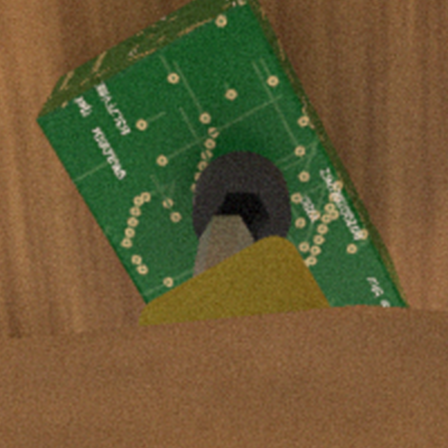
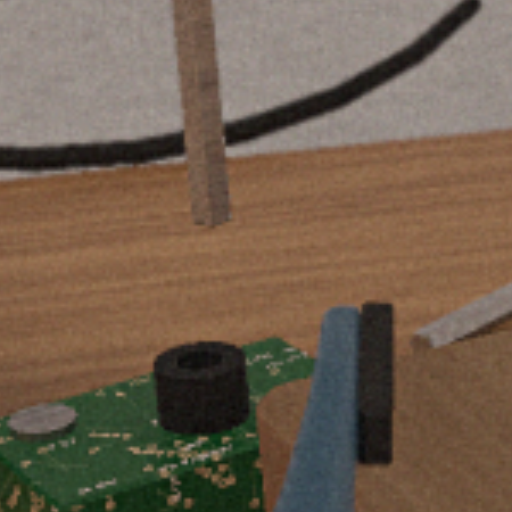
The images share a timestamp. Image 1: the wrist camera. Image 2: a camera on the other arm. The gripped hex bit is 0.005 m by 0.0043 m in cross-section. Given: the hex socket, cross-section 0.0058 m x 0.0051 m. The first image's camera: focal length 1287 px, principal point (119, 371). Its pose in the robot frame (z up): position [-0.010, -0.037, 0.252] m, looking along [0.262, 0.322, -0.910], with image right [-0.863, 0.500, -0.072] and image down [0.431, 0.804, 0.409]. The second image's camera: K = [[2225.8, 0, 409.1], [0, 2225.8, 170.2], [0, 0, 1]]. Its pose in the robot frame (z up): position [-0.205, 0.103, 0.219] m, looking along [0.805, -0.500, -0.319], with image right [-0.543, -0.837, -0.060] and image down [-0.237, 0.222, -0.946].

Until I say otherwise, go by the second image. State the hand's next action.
Swing the gripped hex bit's rear end 3 deg toward the camera, pivoting on its tip. Shift the gripped hex bit 3.0 mm left and 1.5 mm toward the camera. Then push it straight in.
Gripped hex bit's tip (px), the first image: (226, 237)
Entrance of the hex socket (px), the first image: (241, 216)
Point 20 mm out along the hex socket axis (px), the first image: (244, 281)
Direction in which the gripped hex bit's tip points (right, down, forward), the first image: [0.12, -0.41, 0.91]
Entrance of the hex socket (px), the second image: (199, 359)
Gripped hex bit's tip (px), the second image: (212, 221)
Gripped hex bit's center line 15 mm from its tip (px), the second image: (200, 91)
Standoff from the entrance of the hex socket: 16.0 mm
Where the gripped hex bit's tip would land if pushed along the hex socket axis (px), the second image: (224, 351)
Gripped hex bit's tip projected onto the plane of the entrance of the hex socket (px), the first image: (226, 190)

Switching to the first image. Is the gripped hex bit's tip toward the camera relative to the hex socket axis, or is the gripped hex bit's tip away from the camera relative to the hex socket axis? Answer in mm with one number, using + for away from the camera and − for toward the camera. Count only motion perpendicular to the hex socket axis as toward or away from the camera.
-2.9

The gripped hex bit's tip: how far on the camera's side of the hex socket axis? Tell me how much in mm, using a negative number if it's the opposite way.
2.9
